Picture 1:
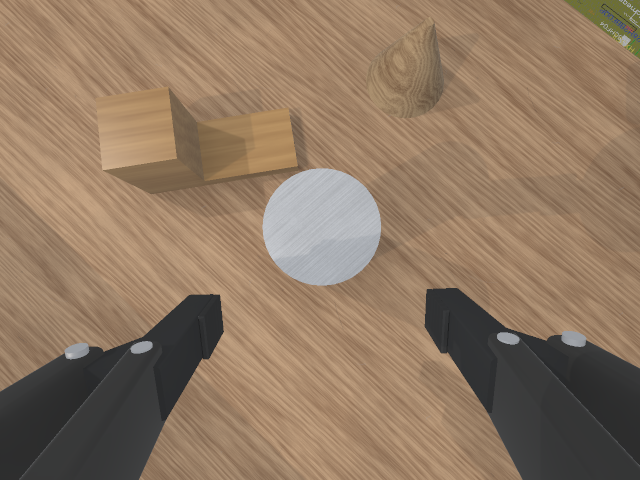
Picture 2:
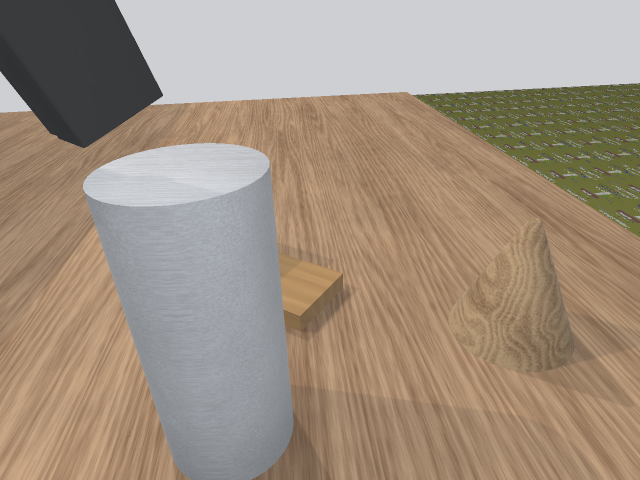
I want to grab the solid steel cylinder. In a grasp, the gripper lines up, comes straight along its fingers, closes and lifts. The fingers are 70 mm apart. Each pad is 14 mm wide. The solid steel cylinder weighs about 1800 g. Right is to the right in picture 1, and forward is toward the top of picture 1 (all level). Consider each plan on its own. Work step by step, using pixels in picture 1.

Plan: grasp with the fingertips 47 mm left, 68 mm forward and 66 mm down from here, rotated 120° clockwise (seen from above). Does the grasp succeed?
Open fingertips: (206, 230) and (269, 122)
Their height above the table: 75 mm
Way in: clear.
Between the pads: nothing. They close 27 mm to the side of it.
Answer: No.

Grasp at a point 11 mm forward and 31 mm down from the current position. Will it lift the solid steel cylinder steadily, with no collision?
Open fingertips: (242, 279) and (402, 275)
Their height above the table: 110 mm
Way in: clear.
The fingers overlap it by 5 mm from their tips.
They meet a corner or a slope.
That's too steep for friction to hold.
Answer: No

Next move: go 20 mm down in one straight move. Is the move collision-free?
Path of the gripper's tip: (323, 310) to (323, 306)
Height above the table: 141 mm to 121 mm
Nothing is in the way.
Answer: Yes
